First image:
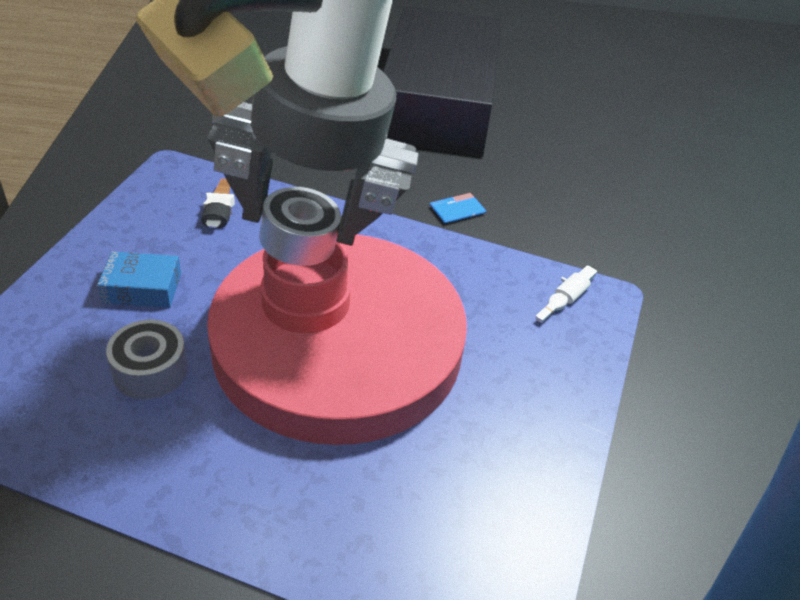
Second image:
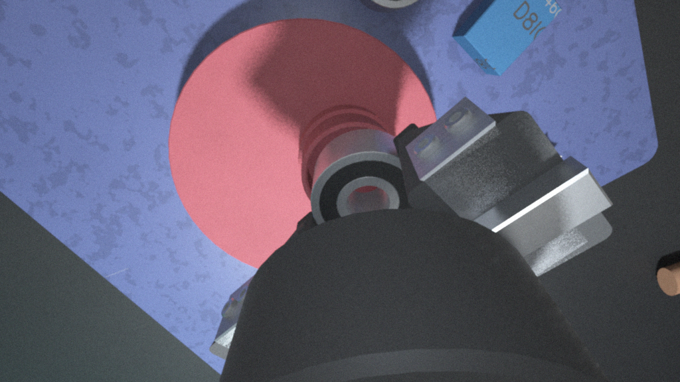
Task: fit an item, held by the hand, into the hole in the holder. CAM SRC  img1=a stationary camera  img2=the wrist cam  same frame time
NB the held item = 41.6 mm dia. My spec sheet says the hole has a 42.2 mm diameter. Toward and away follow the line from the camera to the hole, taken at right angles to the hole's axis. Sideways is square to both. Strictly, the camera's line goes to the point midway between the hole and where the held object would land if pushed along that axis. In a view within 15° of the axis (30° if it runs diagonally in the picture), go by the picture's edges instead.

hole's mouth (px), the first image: [305, 256]
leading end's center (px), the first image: [297, 240]
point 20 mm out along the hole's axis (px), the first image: [305, 228]
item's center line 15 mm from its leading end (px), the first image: [301, 218]
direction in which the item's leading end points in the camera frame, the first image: [-0.23, 0.71, 0.67]
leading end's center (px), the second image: [364, 176]
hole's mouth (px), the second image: [354, 174]
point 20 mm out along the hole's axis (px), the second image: [360, 192]
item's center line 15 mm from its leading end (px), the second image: [366, 195]
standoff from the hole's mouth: 11.7 mm
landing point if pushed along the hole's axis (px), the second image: [360, 167]
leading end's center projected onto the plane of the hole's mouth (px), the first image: [297, 256]
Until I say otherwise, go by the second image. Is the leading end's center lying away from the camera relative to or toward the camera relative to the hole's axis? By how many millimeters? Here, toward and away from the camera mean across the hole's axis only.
toward, 2.4 mm
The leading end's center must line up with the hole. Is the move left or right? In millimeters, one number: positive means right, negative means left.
-3.8
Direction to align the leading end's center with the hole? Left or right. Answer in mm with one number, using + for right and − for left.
-3.8
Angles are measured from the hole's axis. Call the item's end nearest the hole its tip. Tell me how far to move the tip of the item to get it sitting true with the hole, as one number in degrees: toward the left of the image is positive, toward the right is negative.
7°
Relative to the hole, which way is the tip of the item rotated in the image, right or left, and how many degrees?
Right, 7 degrees
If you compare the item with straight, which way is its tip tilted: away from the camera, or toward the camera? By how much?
Toward the camera, 6 degrees
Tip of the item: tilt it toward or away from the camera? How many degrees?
Away, 6°
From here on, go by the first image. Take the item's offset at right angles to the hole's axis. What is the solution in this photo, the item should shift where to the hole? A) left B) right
B
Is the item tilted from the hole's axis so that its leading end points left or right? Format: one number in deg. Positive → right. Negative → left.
-9
